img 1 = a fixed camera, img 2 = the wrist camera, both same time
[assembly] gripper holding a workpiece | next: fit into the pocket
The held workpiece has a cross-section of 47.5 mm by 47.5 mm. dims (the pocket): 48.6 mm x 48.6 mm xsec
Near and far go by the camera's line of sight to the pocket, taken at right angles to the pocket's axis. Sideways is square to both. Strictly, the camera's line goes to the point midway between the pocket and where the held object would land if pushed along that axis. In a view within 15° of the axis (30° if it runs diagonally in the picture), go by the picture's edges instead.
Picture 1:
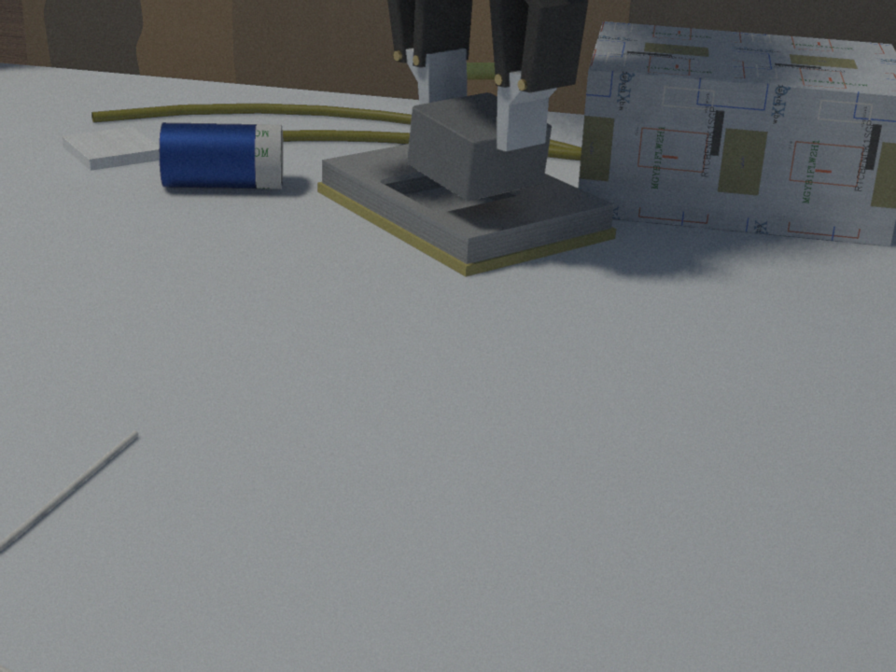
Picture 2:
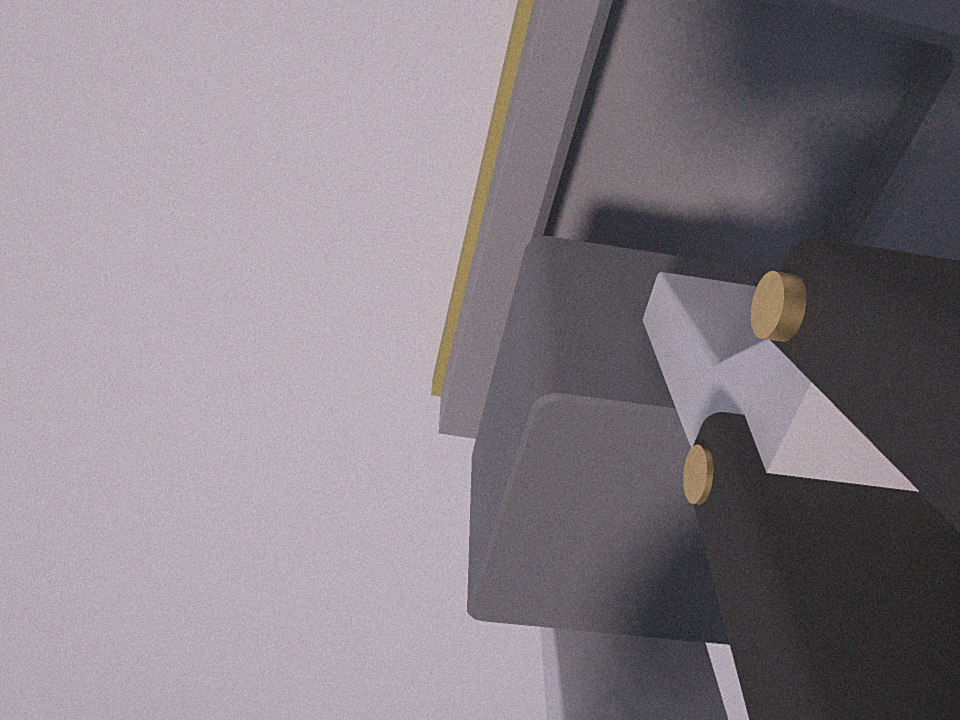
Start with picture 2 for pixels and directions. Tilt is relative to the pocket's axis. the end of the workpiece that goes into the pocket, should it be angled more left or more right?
left
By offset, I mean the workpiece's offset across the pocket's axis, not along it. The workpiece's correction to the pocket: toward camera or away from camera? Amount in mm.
Toward camera, 17.2 mm.
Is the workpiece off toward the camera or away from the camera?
away from the camera
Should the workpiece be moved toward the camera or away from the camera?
toward the camera
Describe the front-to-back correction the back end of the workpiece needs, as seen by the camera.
Leaning toward the camera
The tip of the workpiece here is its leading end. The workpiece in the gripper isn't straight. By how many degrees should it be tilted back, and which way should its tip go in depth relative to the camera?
4.5°, tip away from the camera
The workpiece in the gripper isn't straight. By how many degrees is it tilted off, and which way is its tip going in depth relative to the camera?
4.5°, tip toward the camera
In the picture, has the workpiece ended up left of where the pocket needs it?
Yes
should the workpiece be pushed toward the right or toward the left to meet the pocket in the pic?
toward the right
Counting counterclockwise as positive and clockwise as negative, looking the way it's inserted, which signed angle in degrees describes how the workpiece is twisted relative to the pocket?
2.2°
